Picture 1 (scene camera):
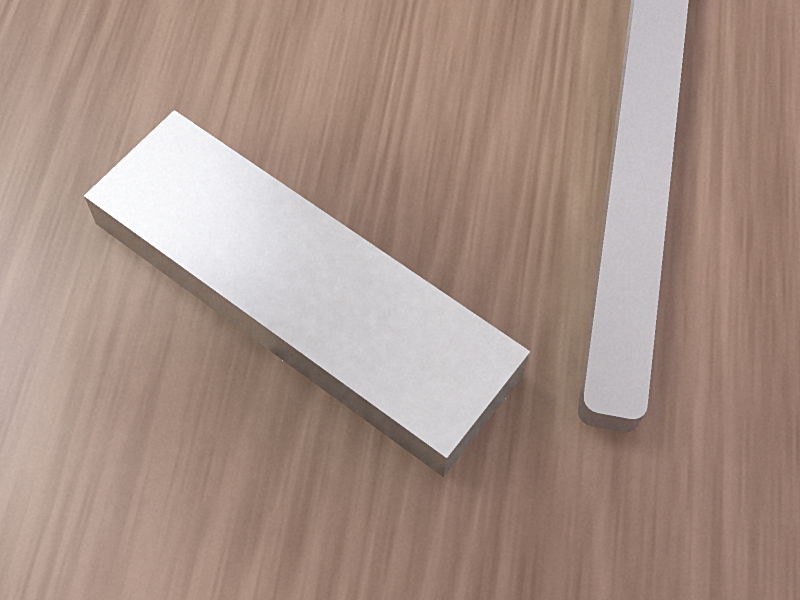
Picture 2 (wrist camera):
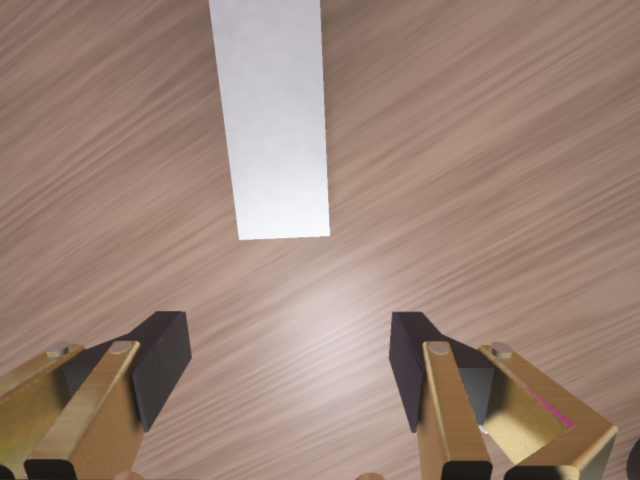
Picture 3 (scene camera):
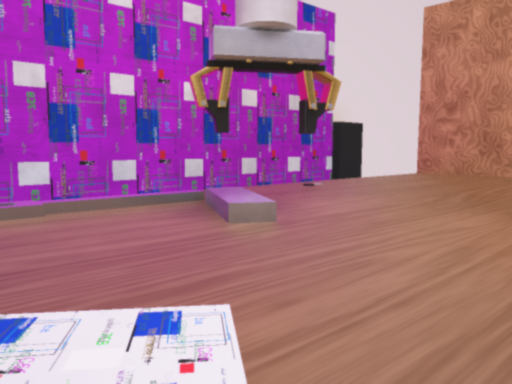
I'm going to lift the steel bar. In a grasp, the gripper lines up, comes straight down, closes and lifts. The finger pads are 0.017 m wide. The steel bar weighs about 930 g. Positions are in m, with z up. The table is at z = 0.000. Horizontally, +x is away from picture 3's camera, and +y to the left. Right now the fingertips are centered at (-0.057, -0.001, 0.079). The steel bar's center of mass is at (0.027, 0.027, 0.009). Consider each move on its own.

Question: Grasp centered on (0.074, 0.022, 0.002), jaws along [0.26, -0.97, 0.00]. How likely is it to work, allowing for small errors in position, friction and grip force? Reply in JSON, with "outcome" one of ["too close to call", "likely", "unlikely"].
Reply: {"outcome": "unlikely"}

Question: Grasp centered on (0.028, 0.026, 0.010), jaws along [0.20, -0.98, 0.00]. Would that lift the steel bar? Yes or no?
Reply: Yes

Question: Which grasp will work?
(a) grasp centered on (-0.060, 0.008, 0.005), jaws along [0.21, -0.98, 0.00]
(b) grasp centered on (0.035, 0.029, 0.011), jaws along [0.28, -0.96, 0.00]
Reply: (b)

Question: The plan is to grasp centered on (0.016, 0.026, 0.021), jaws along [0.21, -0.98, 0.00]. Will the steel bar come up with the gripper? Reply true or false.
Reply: false

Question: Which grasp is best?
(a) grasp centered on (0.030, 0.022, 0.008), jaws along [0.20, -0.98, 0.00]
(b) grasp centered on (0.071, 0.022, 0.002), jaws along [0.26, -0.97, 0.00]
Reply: (a)
